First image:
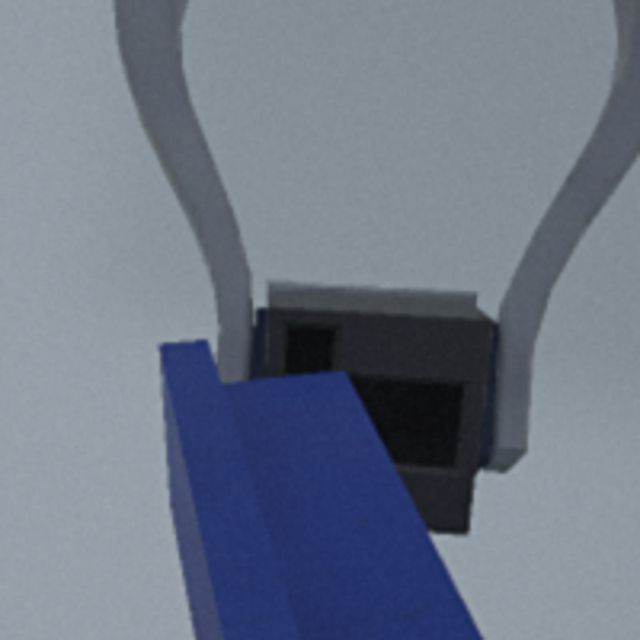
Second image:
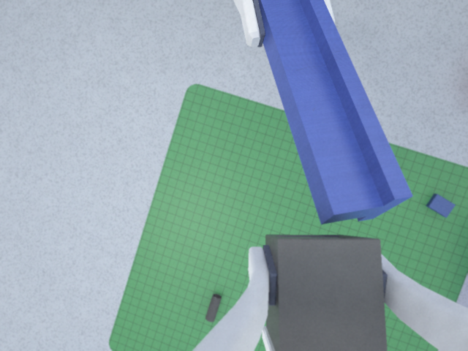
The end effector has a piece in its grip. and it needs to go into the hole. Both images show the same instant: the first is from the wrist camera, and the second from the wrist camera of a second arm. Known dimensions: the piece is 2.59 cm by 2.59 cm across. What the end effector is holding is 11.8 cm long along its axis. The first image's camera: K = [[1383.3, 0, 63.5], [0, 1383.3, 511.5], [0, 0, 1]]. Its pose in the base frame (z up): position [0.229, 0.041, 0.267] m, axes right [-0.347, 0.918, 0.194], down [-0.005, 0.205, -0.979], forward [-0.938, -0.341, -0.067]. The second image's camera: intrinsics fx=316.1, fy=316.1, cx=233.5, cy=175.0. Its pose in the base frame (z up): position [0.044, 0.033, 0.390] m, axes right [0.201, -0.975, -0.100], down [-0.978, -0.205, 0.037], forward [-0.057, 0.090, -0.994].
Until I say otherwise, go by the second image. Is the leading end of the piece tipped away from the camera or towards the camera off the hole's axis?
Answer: towards
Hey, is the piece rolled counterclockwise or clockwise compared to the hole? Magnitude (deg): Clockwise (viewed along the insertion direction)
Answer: counterclockwise, 7 degrees
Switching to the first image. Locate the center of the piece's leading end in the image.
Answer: (254, 418)
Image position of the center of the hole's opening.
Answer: (369, 422)
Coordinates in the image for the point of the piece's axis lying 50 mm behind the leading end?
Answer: (317, 603)
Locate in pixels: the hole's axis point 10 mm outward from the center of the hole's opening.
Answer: (371, 433)
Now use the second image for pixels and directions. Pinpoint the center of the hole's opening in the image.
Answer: (315, 236)
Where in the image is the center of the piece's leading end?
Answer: (359, 214)
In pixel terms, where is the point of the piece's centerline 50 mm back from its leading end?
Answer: (318, 102)
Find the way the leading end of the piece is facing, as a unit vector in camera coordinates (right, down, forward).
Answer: [0.20, 0.90, -0.39]
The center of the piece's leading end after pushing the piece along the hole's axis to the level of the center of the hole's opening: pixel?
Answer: (361, 236)
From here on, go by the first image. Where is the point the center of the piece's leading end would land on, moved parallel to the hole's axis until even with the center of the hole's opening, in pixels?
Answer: (256, 410)
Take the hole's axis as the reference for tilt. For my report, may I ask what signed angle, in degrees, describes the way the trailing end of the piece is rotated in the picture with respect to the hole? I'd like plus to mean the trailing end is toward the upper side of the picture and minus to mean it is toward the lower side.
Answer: -15°
